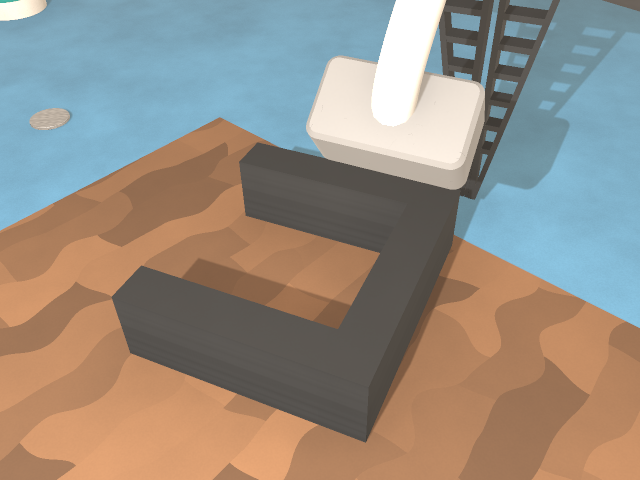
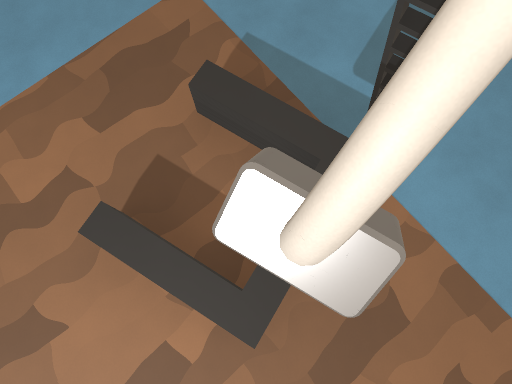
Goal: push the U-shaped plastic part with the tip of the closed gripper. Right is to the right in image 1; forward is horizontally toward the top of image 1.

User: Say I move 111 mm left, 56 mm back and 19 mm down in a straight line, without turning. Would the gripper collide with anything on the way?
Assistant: Yes.
